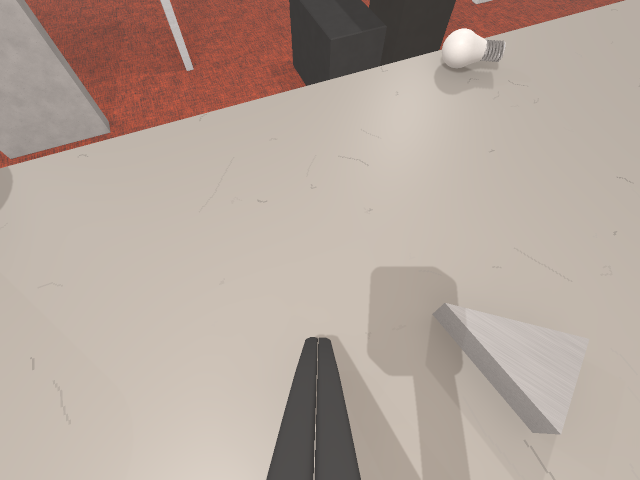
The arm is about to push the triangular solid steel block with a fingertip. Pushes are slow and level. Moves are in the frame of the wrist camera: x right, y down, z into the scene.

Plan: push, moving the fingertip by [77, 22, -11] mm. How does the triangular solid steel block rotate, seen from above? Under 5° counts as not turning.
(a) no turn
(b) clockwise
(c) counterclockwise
c

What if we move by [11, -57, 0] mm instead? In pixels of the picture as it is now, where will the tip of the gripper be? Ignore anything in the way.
[348, 186]

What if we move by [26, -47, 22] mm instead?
[378, 217]
